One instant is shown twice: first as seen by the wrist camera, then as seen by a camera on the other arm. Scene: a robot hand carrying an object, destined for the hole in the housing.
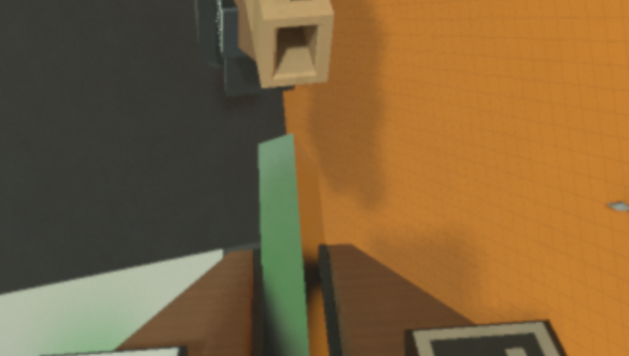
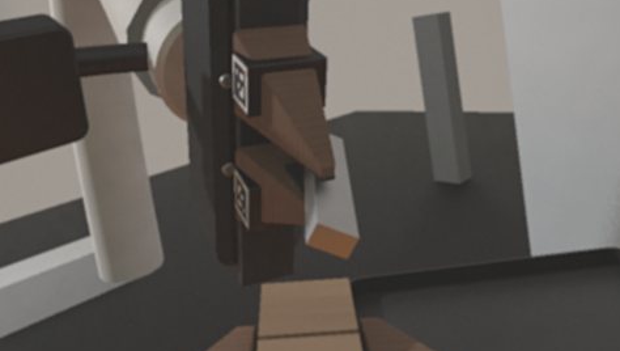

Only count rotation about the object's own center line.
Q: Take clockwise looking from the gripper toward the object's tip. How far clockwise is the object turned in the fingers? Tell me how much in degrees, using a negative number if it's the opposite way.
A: -22
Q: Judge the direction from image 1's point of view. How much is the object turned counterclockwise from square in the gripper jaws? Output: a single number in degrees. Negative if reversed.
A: 22
